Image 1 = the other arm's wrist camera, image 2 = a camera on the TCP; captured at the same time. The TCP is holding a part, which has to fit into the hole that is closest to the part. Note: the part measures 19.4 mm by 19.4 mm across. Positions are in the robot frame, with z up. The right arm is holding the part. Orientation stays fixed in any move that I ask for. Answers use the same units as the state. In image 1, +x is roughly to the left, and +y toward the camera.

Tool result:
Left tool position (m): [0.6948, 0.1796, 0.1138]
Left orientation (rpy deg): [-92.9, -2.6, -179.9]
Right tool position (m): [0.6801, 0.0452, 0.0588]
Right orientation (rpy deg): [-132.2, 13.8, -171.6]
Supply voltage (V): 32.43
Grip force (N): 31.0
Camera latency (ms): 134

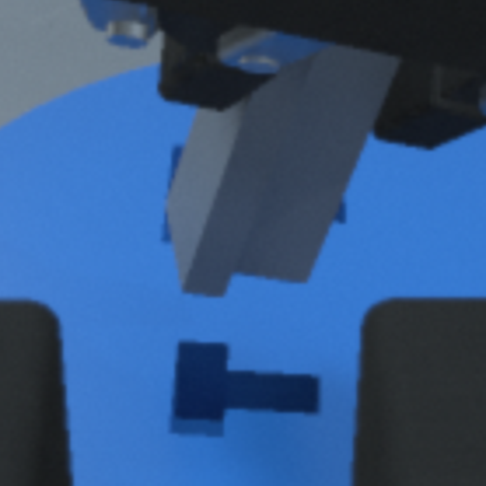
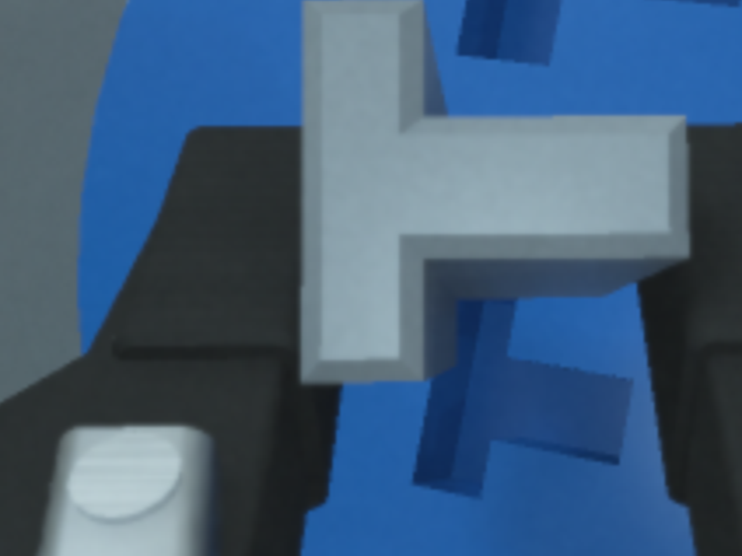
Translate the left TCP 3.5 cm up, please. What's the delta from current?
[0.0000, 0.0000, 0.0350]
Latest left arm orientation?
[-92.9, -2.6, -179.9]
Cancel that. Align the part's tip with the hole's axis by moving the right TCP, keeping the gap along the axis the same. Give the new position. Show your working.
Now at [0.6801, 0.0452, 0.0588]
Move by [-0.0019, 0.0130, 0.0000]
x: 0.6801 - 0.0019 = 0.6782
y: 0.0452 + 0.0130 = 0.0582
z: 0.0588 + 0.0000 = 0.0588
Answer: [0.6782, 0.0582, 0.0588]
